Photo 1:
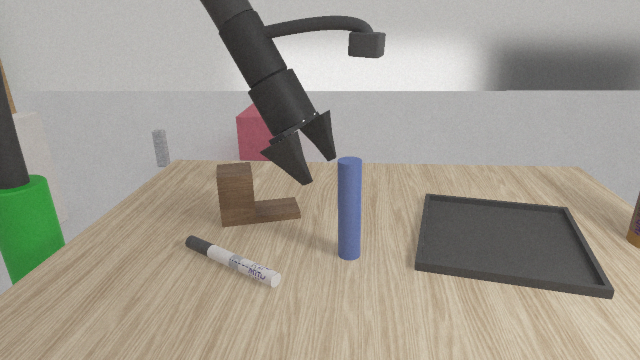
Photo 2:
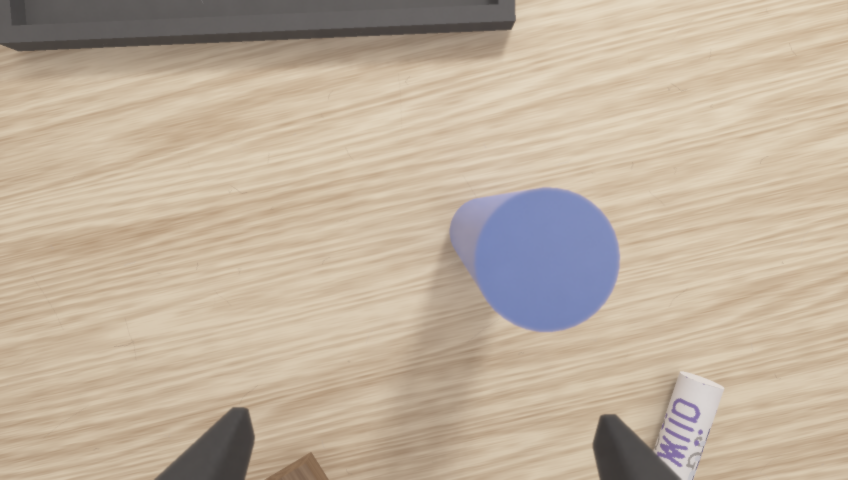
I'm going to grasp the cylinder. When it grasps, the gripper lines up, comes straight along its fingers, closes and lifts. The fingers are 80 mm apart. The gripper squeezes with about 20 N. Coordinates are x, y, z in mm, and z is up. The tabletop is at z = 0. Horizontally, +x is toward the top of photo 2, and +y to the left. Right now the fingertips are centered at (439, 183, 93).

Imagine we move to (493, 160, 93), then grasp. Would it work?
Yes.
